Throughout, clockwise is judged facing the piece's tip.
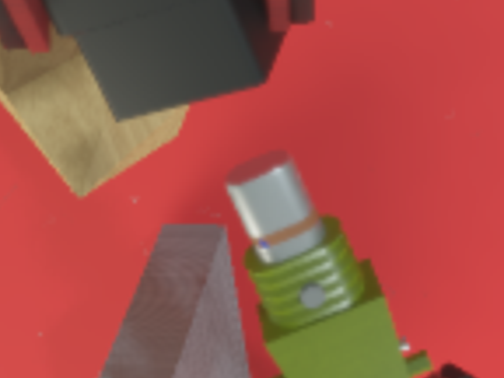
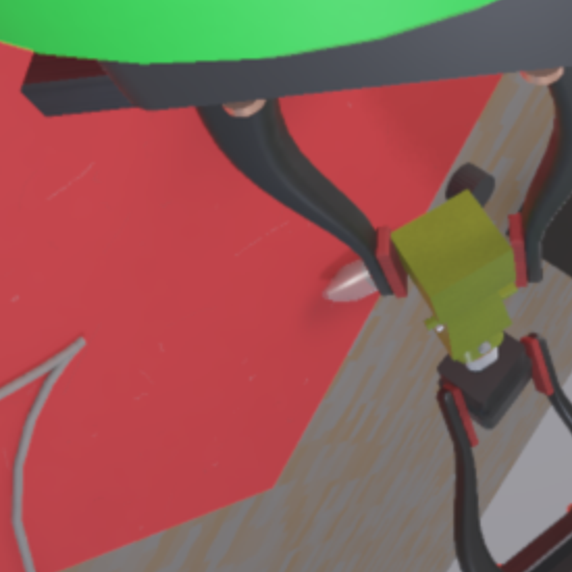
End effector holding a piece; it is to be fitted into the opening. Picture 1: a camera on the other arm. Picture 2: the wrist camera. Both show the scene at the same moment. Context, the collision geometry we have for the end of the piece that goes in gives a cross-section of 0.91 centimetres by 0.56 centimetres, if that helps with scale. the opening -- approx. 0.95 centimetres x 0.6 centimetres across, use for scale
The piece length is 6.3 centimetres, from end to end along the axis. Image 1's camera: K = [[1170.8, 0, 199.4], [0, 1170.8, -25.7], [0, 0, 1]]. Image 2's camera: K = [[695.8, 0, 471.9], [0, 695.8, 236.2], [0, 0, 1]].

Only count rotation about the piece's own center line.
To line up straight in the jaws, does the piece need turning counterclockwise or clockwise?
Counterclockwise
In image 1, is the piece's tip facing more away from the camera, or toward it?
Toward
